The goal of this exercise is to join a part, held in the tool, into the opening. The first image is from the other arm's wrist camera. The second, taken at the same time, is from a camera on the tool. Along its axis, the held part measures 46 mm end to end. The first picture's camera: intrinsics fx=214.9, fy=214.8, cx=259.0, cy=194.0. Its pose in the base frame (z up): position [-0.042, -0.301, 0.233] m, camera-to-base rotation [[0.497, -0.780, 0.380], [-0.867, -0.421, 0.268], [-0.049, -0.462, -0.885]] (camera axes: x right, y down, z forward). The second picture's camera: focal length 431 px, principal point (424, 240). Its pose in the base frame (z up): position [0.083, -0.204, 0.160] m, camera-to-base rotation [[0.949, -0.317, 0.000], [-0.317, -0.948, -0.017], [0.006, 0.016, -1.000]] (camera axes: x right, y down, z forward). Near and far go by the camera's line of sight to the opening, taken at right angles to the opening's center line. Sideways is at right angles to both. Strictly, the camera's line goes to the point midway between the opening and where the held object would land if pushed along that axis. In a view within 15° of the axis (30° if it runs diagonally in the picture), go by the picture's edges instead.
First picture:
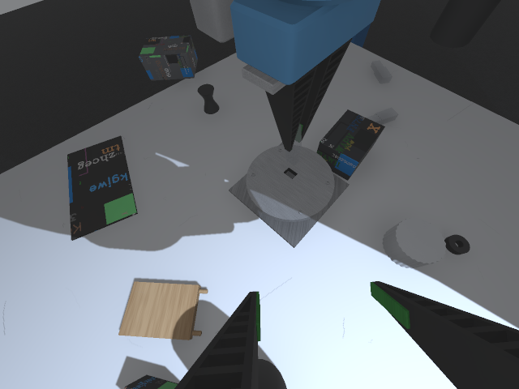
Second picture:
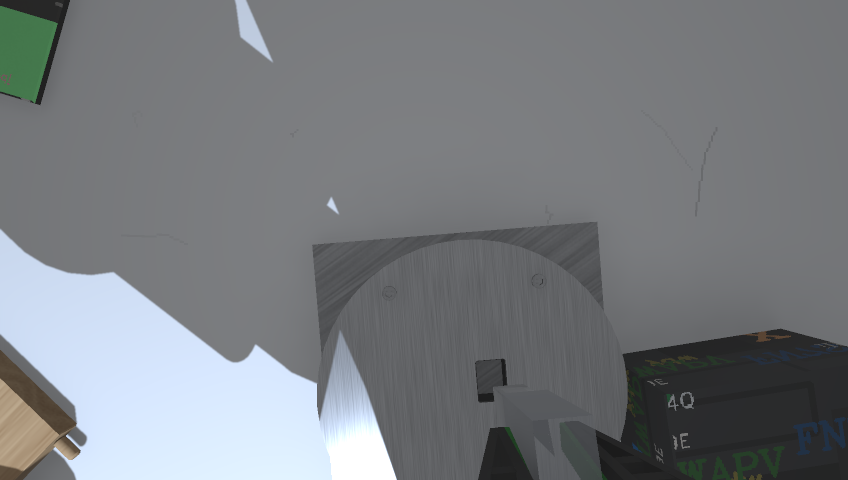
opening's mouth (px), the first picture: (290, 173)
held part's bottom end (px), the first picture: (293, 161)
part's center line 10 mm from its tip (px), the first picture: (292, 154)
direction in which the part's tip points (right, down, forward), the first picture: [0.17, 0.58, 0.79]
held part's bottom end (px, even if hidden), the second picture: (510, 408)
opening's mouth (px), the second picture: (491, 380)
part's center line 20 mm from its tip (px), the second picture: (529, 427)
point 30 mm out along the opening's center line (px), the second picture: (511, 421)
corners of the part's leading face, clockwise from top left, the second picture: (493, 387), (522, 384), (528, 430), (498, 433)
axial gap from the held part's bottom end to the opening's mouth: 22.1 mm
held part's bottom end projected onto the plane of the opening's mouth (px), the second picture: (496, 380)
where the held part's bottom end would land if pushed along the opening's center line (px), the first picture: (291, 172)

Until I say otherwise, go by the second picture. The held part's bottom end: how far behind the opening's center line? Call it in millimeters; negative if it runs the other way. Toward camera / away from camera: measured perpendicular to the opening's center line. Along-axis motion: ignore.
0.7

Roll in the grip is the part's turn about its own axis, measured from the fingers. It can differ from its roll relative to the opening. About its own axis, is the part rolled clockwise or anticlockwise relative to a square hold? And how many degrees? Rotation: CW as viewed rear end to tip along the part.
anticlockwise, 0.1°

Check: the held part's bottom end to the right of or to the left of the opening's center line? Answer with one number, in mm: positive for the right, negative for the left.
1.3

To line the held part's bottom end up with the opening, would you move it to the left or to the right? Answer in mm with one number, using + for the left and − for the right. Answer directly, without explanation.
1.3

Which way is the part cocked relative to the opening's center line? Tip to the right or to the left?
left

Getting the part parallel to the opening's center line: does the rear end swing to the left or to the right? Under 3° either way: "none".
left

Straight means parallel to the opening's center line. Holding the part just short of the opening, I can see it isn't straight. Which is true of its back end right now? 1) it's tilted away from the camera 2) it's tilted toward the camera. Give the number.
2

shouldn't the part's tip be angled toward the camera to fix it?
yes
